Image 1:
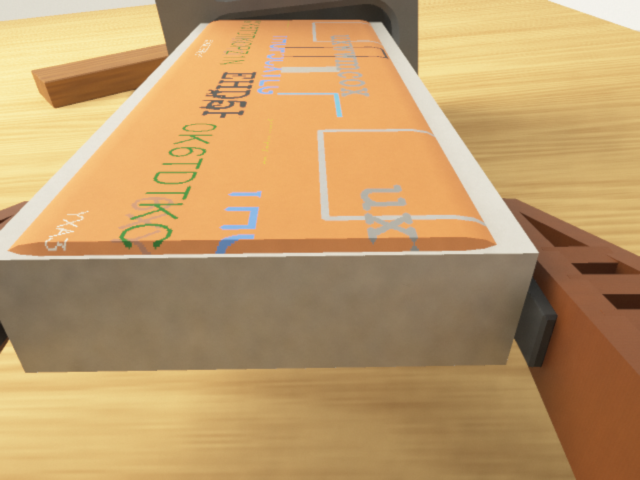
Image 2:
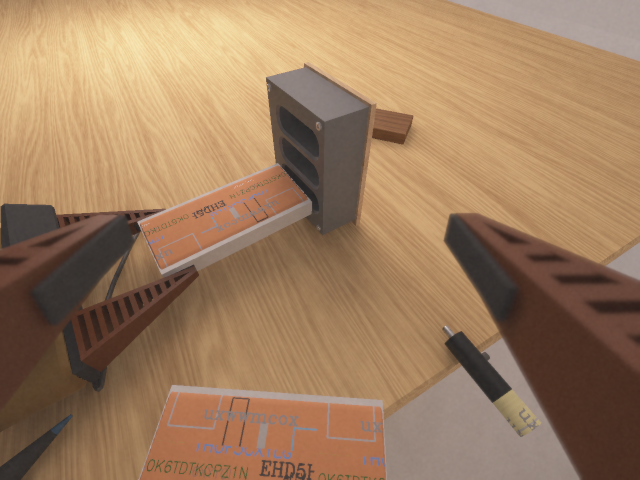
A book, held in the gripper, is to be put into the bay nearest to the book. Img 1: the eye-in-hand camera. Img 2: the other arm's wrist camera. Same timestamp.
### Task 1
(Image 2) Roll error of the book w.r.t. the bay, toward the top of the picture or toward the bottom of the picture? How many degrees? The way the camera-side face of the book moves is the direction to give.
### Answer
Down, 5.9 deg

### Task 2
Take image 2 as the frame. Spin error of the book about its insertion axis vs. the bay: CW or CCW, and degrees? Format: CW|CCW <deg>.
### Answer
CW 5.9

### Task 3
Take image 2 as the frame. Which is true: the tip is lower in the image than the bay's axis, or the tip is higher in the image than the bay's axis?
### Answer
Higher

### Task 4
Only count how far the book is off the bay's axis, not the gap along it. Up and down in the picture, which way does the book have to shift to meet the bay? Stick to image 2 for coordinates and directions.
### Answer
Down

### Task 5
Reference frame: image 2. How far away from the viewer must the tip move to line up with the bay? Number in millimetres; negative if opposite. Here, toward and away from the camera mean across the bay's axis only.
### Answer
-3

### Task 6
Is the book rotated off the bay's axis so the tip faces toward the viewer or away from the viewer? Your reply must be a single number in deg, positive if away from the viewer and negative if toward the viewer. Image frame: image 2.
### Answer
-1.1

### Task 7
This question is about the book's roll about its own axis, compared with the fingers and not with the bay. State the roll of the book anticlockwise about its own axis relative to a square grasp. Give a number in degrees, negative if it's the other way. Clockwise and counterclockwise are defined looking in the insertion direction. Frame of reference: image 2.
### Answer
0.0

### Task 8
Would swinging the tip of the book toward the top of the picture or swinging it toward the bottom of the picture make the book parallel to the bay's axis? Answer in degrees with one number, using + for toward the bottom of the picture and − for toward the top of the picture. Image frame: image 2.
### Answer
2.0

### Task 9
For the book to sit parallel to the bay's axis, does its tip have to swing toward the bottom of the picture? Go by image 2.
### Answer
Yes
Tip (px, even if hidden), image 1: (290, 49)
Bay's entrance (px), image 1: (301, 46)
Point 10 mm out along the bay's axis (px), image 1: (300, 52)
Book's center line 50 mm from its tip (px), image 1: (284, 100)
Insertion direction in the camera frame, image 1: [-0.01, -0.52, 0.86]
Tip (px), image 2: (294, 187)
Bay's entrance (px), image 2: (299, 188)
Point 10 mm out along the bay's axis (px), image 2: (289, 192)
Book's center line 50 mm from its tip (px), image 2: (241, 211)
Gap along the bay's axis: 3 mm
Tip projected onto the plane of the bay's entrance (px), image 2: (297, 186)
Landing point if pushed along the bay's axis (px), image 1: (291, 48)
